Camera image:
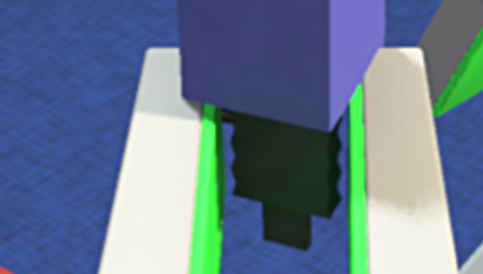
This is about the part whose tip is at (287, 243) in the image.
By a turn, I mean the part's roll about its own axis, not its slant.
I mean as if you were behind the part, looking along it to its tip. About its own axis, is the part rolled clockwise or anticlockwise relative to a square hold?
Clockwise
